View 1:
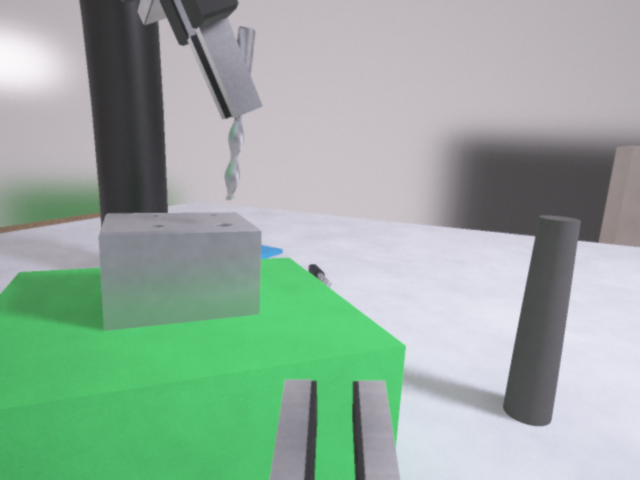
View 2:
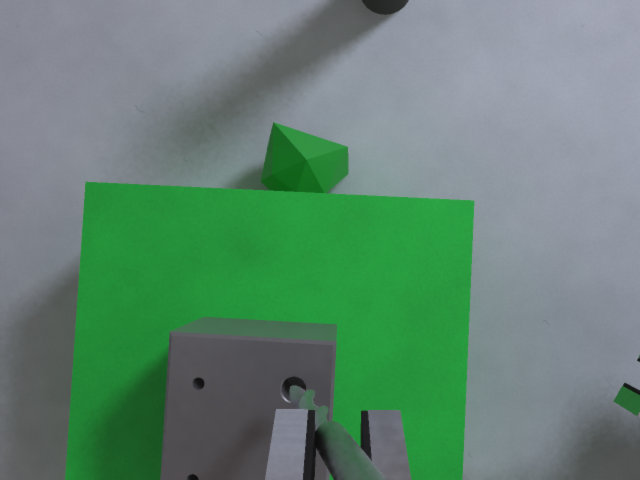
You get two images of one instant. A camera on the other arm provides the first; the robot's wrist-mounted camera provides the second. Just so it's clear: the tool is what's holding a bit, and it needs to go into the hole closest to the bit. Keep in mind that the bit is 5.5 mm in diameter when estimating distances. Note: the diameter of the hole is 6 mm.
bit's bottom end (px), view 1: [229, 198]
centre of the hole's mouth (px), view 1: [223, 224]
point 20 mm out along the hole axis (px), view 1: [224, 171]
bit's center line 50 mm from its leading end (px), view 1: [244, 52]
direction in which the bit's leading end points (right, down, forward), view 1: [-0.18, 0.91, 0.38]
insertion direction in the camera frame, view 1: [-0.05, 0.98, 0.21]
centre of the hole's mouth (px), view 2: [293, 389]
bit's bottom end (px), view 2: [300, 393]
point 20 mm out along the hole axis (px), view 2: [285, 414]
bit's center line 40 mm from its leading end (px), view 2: [341, 455]
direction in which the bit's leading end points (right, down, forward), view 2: [-0.19, 0.07, 0.98]
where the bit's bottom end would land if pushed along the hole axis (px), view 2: [303, 382]
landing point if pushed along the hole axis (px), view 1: [229, 225]
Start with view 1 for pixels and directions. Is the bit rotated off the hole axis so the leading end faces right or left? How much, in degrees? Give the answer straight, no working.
left, 5°
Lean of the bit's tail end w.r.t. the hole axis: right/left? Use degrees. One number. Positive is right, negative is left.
+5
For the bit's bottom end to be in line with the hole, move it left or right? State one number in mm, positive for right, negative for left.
-2
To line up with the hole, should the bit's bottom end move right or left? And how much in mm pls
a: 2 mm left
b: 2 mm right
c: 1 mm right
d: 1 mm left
a
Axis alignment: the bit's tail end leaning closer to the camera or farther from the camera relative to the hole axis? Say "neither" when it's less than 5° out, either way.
closer
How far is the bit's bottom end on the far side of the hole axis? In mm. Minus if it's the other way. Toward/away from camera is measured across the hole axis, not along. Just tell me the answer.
-2
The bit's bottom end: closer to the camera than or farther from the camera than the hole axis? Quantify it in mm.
closer, 2 mm
